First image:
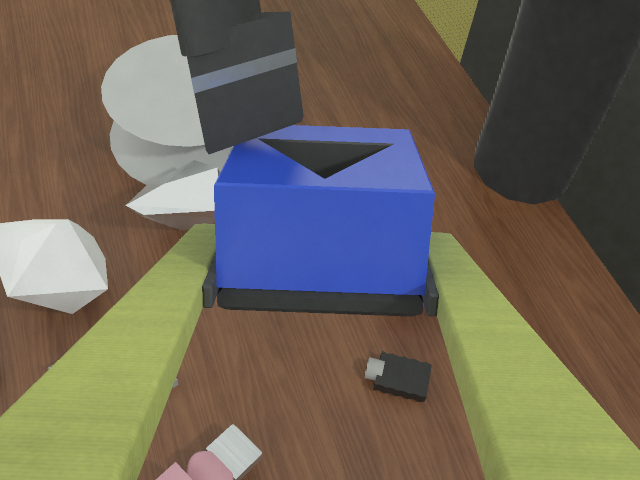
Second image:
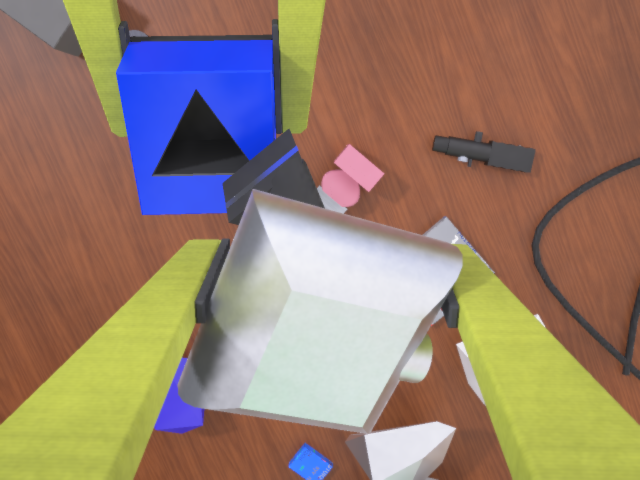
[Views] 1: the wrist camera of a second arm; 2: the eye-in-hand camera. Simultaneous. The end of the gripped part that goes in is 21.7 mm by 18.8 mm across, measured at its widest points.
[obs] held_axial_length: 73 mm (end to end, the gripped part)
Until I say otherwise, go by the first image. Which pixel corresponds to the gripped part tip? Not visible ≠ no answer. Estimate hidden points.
(240, 130)
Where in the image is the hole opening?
(325, 152)
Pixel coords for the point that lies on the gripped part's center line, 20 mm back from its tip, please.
(222, 26)
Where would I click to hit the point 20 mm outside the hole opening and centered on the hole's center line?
(329, 42)
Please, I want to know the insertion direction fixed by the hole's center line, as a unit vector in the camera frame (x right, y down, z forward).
[-0.03, 0.92, 0.40]
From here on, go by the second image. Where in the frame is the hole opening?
(202, 148)
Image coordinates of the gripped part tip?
(271, 171)
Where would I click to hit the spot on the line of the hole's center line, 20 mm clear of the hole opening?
(195, 192)
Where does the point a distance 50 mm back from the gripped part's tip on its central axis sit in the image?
(305, 283)
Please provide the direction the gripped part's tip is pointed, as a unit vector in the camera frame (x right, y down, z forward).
[-0.19, -0.51, 0.84]
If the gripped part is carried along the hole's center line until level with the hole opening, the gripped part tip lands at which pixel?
(271, 167)
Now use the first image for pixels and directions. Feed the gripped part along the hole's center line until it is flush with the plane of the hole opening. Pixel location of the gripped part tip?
(240, 140)
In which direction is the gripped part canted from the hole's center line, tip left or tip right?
right
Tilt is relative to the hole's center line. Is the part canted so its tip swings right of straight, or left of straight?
Right
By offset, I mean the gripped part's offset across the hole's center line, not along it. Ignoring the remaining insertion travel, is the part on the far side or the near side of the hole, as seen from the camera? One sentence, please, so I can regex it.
It is on the far side.
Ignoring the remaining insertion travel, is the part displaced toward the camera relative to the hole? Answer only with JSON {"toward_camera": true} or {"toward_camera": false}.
{"toward_camera": false}
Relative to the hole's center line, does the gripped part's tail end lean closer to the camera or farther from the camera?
closer
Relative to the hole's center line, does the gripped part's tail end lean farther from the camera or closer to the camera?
closer
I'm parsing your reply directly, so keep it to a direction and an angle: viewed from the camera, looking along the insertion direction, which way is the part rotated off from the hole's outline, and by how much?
clockwise 23°
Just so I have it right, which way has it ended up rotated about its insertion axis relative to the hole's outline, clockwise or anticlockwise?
Clockwise
